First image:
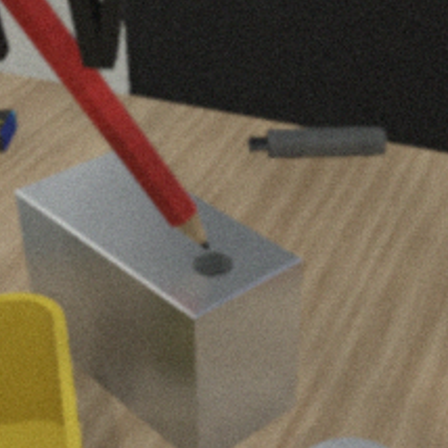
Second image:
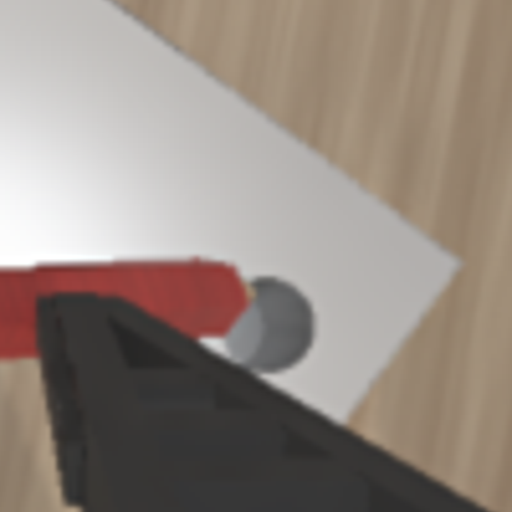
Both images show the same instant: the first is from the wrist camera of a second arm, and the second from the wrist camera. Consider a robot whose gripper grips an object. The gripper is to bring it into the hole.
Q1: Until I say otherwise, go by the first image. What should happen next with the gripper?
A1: Swing the object's tail end 31 degrees to the right and 4 degrees nearer to the camera, pivoting on its leading end. Shift the object 0.9 mm to the right and 3.3 mm nearer to the camera. Then slide it straight in.
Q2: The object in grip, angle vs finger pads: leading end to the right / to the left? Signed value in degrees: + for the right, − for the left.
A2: 32
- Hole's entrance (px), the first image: (212, 264)
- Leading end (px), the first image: (208, 249)
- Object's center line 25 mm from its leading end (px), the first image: (145, 163)
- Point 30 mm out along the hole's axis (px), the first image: (210, 145)
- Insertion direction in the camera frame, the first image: [0.01, 0.78, 0.63]
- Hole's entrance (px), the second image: (267, 325)
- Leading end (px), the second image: (253, 293)
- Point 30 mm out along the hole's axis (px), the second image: (323, 322)
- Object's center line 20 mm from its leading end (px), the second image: (165, 299)
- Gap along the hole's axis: 1.9 mm
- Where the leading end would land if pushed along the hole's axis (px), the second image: (250, 294)
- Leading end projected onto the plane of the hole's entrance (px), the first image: (208, 256)
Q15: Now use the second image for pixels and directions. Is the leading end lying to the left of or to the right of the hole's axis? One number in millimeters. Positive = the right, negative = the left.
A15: -1.6
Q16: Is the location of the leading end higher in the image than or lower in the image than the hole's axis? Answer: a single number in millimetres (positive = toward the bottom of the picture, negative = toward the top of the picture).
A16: -3.0
